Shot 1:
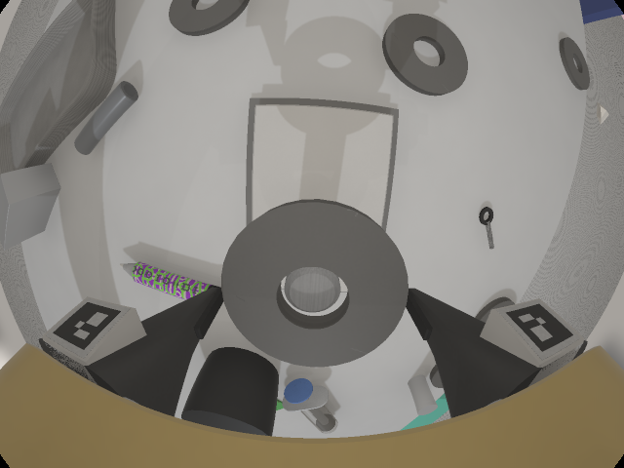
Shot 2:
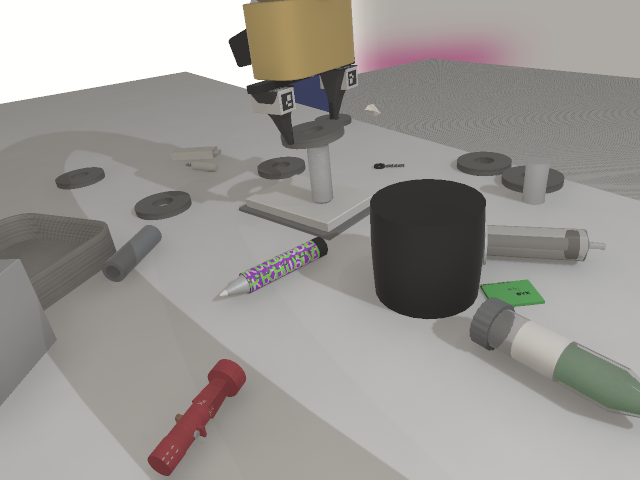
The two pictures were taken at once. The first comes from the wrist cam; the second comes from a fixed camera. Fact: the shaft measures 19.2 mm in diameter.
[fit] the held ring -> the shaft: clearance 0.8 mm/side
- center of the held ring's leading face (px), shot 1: (314, 288)
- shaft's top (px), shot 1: (312, 293)
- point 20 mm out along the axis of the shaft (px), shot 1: (311, 334)
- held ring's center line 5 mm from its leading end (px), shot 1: (313, 296)
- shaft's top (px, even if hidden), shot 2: (317, 142)
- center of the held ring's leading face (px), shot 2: (313, 137)
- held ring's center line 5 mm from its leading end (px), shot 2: (312, 132)
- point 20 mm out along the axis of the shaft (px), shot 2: (314, 119)
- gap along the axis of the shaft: 3.8 mm
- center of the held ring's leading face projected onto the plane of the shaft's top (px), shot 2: (313, 142)
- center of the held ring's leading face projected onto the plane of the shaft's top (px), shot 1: (314, 282)
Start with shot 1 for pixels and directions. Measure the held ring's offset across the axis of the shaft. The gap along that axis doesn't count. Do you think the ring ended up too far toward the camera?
Yes
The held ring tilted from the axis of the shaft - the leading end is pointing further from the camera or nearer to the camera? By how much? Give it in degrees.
further, 3.8°
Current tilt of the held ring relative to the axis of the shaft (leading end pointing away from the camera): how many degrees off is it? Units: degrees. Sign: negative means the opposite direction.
+3.8
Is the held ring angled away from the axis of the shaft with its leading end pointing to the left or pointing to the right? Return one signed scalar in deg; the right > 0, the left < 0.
+3.6
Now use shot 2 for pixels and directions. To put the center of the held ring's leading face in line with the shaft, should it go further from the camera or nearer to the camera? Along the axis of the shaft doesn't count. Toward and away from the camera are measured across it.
nearer
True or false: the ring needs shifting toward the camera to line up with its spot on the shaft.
True
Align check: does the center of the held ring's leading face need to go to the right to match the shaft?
yes
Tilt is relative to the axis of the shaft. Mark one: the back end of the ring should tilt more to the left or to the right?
right
